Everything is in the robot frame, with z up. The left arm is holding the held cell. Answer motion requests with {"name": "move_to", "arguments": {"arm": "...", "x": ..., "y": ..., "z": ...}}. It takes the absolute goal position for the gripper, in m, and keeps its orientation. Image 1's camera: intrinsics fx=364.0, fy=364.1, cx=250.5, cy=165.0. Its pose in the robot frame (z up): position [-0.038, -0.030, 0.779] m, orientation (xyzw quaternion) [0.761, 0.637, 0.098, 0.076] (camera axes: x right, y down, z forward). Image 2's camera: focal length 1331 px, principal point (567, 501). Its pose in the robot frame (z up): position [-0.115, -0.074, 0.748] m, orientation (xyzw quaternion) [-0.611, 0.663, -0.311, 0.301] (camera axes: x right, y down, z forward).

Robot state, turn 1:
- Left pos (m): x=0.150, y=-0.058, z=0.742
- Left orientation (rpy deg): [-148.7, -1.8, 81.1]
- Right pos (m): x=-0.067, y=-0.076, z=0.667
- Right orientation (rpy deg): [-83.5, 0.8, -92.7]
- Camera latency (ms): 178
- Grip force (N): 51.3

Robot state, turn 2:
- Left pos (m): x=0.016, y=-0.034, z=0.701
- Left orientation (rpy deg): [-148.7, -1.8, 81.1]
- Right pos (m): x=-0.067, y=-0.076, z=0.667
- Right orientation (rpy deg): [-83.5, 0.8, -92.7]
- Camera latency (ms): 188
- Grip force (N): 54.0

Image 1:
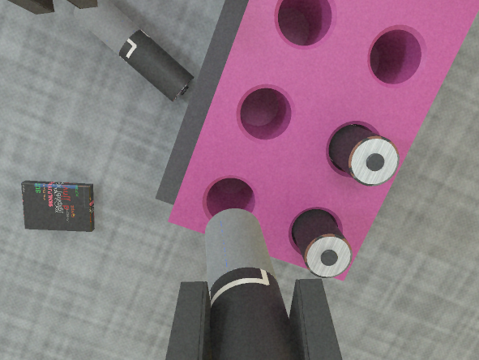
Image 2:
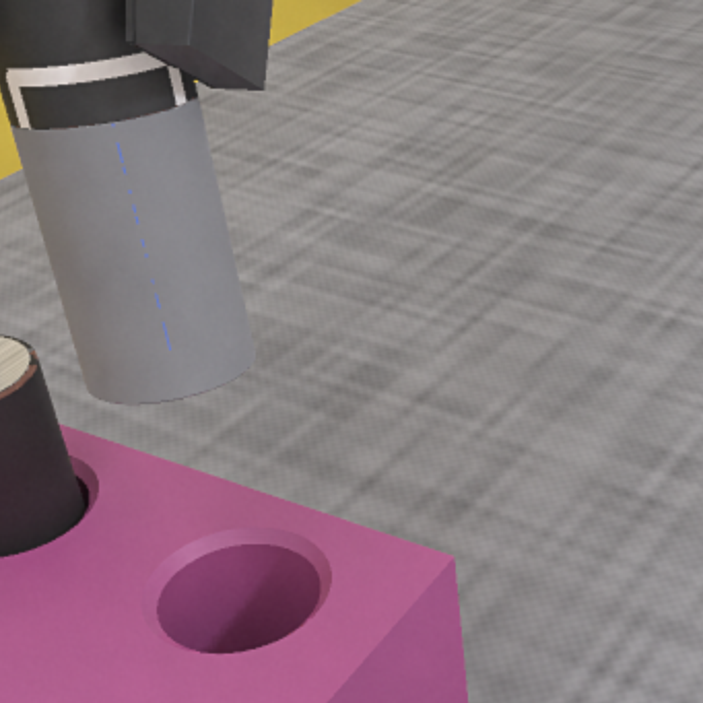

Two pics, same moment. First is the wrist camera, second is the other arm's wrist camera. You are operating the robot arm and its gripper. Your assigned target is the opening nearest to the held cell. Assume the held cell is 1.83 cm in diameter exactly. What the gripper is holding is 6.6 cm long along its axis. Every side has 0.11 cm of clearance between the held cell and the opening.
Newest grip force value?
54.0 N
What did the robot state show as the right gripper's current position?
x=-0.067, y=-0.076, z=0.667
